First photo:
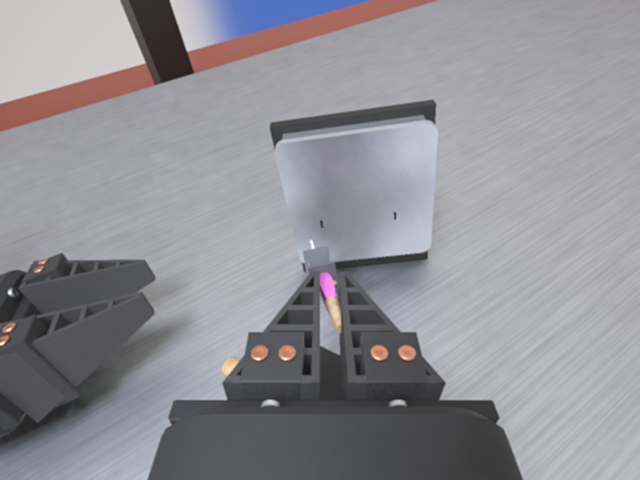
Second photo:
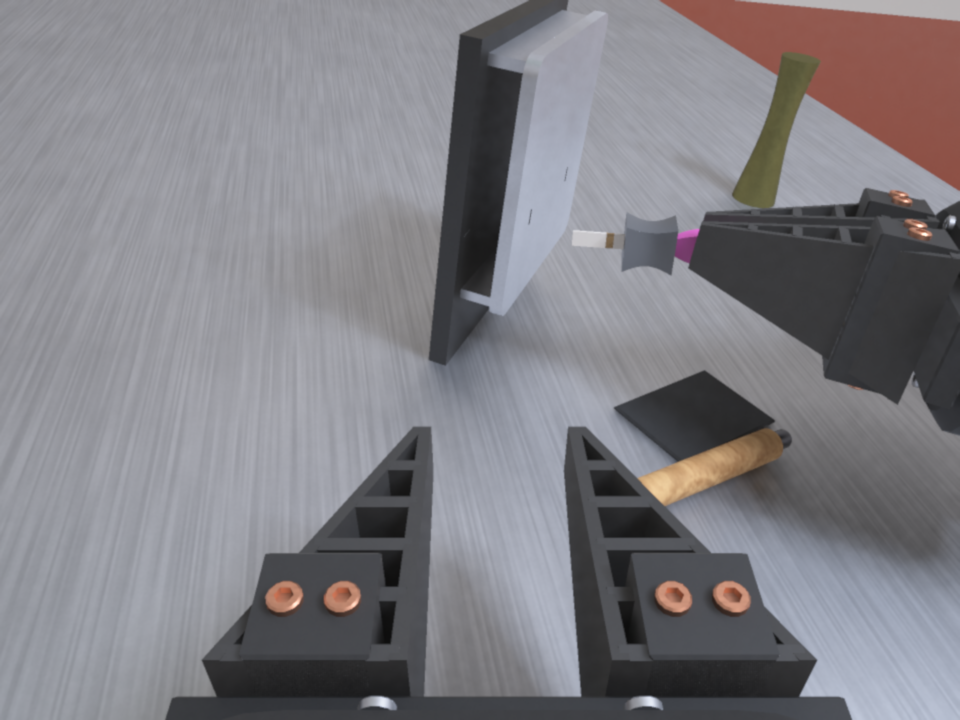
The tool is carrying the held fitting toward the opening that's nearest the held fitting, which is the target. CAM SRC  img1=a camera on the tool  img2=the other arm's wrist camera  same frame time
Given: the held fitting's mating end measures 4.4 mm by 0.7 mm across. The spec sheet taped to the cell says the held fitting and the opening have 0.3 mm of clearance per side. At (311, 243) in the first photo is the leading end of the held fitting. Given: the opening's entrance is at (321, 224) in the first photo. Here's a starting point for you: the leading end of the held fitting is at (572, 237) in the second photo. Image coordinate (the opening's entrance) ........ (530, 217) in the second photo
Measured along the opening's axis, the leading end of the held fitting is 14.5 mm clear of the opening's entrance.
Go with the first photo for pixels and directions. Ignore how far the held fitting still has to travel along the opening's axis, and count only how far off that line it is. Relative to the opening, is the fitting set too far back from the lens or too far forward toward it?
Too far back from the lens, 1 mm.
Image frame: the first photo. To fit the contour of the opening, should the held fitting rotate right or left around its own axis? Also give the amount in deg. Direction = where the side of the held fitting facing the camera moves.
Unclear from this view: probably between 24 deg left and 4 deg right. A closer look or another angle would help.
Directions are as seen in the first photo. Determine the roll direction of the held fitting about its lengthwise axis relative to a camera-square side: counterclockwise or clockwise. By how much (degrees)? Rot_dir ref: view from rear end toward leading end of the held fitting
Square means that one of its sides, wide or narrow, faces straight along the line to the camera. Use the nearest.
Hard to tell from this view: probably between 13 deg clockwise and 23 deg counterclockwise. A closer look or another angle would help.
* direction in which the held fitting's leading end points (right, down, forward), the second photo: [-0.99, -0.09, 0.12]
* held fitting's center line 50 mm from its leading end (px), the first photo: (334, 310)
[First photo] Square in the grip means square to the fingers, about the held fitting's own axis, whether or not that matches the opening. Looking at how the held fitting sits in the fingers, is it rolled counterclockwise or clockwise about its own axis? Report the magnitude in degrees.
Hard to tell from this view: probably between 16 deg clockwise and 13 deg counterclockwise. A closer look or another angle would help.
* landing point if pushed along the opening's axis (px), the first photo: (311, 225)
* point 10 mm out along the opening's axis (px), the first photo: (321, 236)
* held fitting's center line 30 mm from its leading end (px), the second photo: (680, 245)
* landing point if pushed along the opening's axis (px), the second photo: (524, 224)
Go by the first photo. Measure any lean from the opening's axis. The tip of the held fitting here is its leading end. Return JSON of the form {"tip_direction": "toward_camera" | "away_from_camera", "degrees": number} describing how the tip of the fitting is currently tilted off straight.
{"tip_direction": "away_from_camera", "degrees": 8}
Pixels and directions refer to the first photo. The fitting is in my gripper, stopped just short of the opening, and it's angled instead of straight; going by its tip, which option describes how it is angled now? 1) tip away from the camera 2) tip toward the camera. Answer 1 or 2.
1
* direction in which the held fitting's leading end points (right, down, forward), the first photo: [-0.20, -0.52, 0.83]
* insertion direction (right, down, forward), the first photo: [0.00, -0.64, 0.77]
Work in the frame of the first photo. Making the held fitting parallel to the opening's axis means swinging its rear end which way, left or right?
left
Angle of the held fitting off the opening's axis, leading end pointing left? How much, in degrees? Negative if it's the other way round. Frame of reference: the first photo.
11
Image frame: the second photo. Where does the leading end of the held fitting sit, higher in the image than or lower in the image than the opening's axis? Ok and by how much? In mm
lower, 3 mm
